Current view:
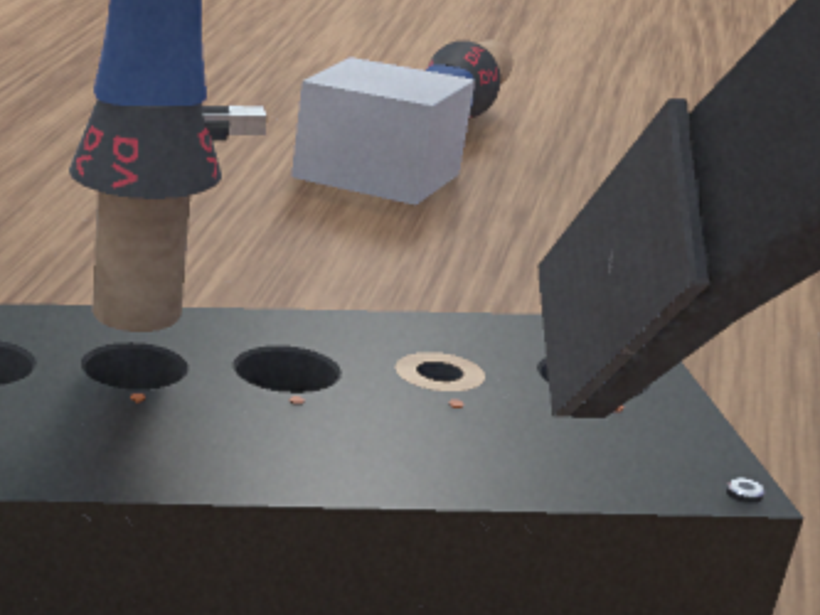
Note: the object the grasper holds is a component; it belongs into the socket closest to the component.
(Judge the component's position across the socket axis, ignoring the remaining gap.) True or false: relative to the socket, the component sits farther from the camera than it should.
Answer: True
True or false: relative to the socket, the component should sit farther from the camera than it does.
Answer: False
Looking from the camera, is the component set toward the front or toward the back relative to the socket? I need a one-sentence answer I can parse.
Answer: It is set toward the back.
